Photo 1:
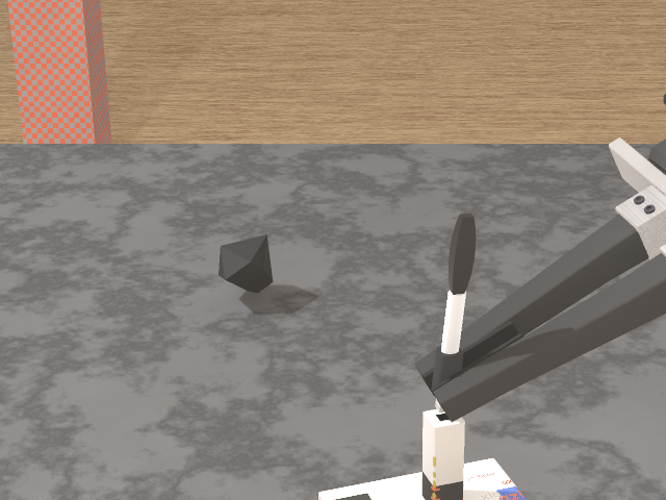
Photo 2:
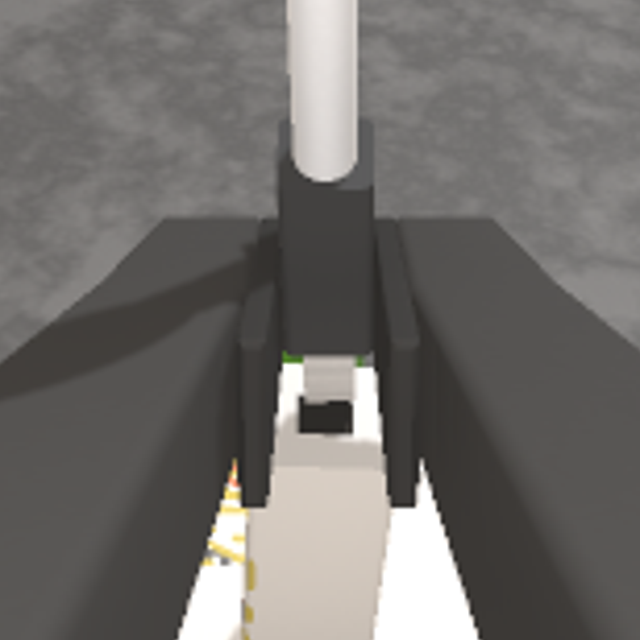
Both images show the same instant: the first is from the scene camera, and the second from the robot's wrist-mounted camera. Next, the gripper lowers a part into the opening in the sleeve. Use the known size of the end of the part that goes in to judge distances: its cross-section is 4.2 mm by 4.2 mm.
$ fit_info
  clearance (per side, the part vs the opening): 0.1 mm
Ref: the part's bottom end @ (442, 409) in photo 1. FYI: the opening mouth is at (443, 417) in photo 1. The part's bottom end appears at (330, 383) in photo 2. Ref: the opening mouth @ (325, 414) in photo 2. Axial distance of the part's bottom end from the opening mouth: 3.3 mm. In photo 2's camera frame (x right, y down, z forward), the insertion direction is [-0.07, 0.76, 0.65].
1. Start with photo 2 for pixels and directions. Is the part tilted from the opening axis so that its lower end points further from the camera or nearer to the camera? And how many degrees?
4 degrees further
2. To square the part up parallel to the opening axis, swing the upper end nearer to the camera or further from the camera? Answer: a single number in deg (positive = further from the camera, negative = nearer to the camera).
4
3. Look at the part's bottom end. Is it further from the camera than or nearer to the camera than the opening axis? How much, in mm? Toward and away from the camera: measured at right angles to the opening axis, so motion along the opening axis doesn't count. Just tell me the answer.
0.5 mm further
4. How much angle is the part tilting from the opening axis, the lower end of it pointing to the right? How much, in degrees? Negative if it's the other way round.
5
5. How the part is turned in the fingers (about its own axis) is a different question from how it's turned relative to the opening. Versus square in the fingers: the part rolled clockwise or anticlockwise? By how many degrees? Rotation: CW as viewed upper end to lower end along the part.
0 degrees
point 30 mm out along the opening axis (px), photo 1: (445, 343)
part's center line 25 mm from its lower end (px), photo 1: (449, 350)
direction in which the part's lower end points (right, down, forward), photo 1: [-0.07, 0.88, 0.47]
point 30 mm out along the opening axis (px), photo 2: (354, 122)
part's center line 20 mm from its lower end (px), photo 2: (326, 203)
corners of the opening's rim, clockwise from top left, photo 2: (298, 395), (350, 397), (352, 434), (298, 432)
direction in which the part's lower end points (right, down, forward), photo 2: [0.02, 0.72, 0.70]
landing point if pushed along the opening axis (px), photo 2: (327, 411)
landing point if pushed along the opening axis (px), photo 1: (442, 416)
